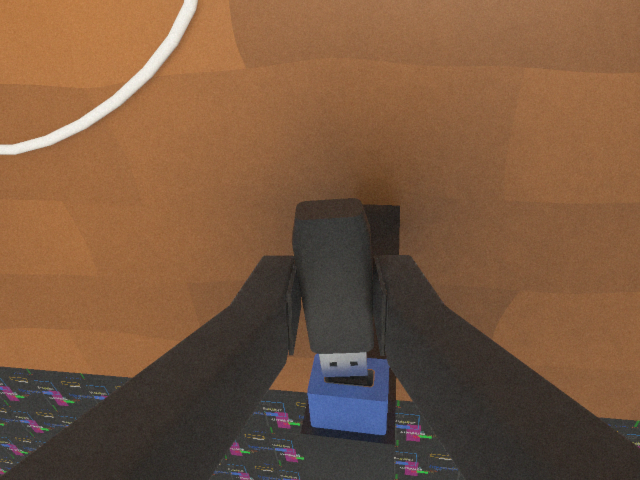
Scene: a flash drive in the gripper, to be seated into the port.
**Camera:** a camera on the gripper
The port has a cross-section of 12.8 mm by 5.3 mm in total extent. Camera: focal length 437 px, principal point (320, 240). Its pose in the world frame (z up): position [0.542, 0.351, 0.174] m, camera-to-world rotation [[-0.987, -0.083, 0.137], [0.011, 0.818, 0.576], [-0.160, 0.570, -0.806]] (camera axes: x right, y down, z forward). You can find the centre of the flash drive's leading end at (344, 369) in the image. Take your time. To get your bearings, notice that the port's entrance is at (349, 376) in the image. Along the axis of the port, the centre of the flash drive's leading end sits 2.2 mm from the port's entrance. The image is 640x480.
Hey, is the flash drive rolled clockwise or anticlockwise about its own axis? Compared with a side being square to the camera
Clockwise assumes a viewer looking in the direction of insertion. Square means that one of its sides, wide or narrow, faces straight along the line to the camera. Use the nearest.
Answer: Clockwise

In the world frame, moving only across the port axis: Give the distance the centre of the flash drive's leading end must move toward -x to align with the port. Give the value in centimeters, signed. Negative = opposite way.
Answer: 0.12

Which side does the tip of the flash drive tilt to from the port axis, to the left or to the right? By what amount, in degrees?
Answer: Right, 2 degrees

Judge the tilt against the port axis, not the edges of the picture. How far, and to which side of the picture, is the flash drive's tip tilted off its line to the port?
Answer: 2° to the right

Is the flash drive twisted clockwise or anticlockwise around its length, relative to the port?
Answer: Anticlockwise

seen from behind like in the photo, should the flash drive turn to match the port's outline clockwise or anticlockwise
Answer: clockwise

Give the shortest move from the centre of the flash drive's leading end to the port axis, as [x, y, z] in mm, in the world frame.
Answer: [-1.2, -0.1, 0.3]

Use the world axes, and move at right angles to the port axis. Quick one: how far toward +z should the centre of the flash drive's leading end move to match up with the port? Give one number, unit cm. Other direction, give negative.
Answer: 0.03

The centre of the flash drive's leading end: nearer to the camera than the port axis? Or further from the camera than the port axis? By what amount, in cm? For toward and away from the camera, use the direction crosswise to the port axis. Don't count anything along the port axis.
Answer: Further, 0.04 cm

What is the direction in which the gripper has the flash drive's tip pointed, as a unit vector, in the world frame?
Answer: [-0.07, 0.99, -0.07]

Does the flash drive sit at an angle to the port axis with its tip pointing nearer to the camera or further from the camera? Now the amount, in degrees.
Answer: Further, 4 degrees

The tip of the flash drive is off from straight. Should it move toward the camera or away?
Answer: toward

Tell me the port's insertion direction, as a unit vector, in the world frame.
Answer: [-0.04, 1.00, 0.00]
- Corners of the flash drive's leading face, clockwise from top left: (322, 363), (366, 361), (367, 376), (322, 377)
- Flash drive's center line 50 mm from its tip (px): (329, 218)
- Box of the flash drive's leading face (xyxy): [322, 361, 367, 377]
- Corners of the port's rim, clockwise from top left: (327, 366), (373, 370), (372, 386), (324, 381)
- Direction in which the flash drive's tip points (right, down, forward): [0.10, 0.78, 0.62]
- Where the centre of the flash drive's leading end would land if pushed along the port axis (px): (344, 374)
